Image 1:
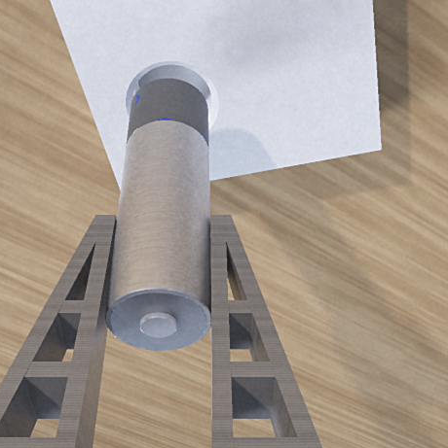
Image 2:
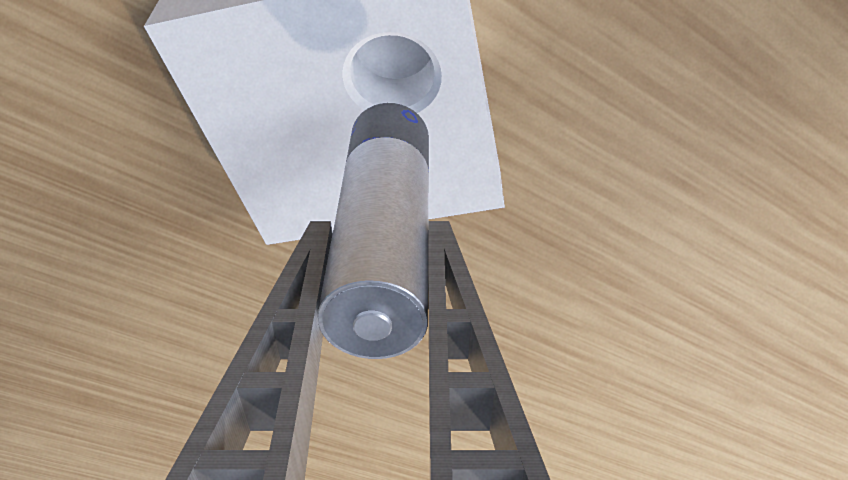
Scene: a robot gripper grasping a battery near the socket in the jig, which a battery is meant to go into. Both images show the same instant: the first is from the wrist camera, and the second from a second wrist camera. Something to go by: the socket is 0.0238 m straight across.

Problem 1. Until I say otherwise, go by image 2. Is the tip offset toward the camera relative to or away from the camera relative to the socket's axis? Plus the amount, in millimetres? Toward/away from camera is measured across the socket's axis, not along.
Away, 7.5 mm
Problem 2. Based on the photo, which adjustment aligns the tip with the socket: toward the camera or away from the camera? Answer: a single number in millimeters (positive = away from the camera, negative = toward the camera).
-7.5
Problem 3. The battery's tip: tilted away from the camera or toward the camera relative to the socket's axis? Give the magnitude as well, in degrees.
Away, 7.4°
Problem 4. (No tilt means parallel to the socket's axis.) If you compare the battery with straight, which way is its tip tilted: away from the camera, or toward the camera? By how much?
Away from the camera, 7.4 degrees
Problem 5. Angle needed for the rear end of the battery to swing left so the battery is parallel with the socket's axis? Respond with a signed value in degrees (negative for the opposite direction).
-1.1
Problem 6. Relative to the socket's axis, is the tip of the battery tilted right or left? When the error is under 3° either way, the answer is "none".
none
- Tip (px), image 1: [169, 110]
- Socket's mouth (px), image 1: [172, 104]
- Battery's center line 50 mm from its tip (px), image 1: [162, 247]
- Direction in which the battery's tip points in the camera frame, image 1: [-0.01, -0.73, 0.69]
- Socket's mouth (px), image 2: [392, 77]
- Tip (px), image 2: [390, 137]
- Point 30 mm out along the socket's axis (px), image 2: [388, 143]
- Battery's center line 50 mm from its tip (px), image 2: [379, 255]
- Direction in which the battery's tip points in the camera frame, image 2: [0.01, -0.62, 0.78]
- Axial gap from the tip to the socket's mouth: 17.5 mm
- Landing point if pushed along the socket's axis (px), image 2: [392, 100]
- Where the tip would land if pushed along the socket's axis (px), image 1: [172, 81]
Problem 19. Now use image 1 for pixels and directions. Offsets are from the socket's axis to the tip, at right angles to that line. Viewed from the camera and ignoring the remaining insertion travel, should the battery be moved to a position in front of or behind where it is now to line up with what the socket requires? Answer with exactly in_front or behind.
behind
